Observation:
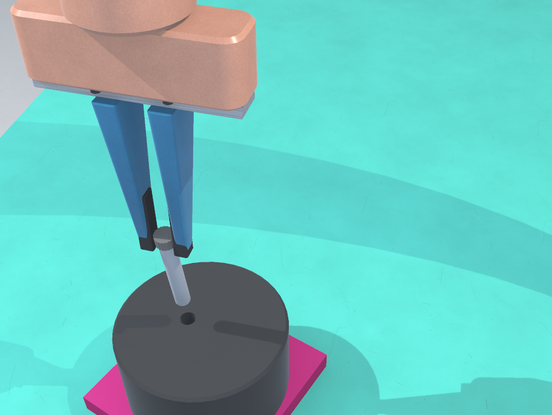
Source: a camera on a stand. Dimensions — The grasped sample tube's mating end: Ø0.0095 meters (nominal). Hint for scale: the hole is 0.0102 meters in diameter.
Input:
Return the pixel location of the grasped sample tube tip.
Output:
[183, 300]

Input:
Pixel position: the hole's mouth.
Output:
[187, 318]

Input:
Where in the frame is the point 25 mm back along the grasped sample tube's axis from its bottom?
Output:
[176, 276]

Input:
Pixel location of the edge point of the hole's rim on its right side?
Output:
[195, 317]

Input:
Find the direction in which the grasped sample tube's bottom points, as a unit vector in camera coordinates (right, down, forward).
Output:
[0.03, 0.63, 0.78]

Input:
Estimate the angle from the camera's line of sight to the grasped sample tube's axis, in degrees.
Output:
34 degrees

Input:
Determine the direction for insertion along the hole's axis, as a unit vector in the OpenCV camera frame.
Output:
[-0.01, 0.73, 0.68]

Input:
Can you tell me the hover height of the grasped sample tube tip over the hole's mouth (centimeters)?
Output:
2.4 cm

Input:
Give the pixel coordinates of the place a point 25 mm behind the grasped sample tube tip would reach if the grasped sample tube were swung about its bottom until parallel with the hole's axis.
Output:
[178, 272]

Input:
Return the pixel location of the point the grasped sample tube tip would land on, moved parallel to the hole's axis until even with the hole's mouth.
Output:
[187, 324]

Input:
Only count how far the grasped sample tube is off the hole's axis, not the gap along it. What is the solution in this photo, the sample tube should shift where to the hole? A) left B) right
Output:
B

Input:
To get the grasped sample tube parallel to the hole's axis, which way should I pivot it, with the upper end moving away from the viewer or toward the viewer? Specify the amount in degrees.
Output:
Away, 7 degrees

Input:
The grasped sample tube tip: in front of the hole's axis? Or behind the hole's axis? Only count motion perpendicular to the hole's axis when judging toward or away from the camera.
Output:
In front

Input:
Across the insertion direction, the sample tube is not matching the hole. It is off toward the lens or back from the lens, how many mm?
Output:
Toward the lens, 5 mm.
